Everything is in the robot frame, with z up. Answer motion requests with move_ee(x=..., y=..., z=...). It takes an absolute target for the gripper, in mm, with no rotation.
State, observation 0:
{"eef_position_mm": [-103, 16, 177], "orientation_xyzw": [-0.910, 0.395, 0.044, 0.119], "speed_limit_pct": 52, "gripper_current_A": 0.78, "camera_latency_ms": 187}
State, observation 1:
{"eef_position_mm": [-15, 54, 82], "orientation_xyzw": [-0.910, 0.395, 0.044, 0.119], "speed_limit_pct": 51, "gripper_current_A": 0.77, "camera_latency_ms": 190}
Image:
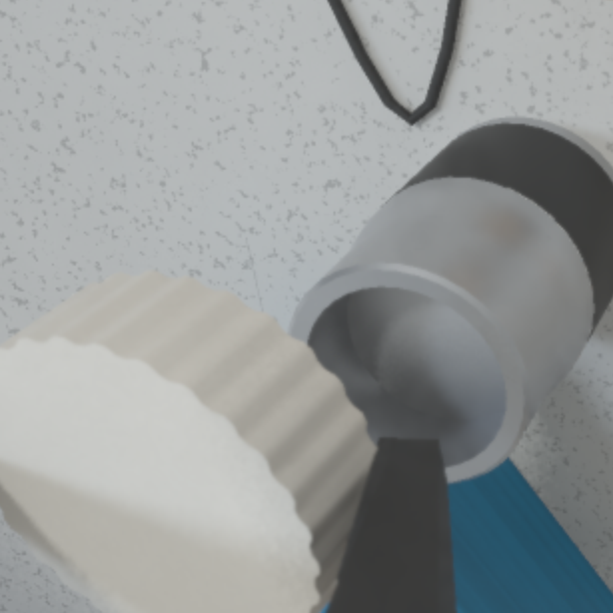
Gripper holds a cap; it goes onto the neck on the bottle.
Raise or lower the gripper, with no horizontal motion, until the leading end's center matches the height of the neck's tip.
move_ee(x=-15, y=54, z=41)

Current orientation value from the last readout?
[-0.910, 0.395, 0.044, 0.119]

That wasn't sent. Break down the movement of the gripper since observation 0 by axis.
[88, 38, -95]

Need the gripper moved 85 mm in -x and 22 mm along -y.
move_ee(x=-100, y=32, z=82)
